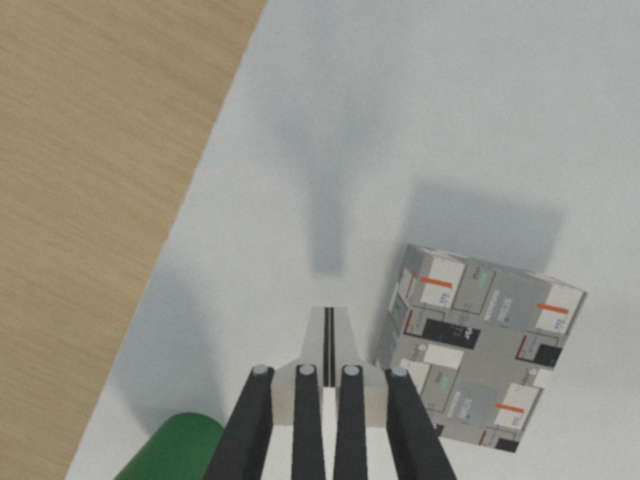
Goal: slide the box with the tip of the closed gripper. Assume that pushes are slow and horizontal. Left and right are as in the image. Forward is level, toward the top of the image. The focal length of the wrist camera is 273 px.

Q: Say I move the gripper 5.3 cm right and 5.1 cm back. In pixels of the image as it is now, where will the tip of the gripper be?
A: (427, 409)

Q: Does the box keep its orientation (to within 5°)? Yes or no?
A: No

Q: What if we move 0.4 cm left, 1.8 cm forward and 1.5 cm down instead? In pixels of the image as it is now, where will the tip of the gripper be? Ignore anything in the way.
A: (322, 277)

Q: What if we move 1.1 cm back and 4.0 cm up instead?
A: (329, 401)

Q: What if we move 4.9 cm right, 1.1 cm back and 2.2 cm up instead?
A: (444, 371)

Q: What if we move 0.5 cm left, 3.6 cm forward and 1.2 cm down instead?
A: (319, 246)
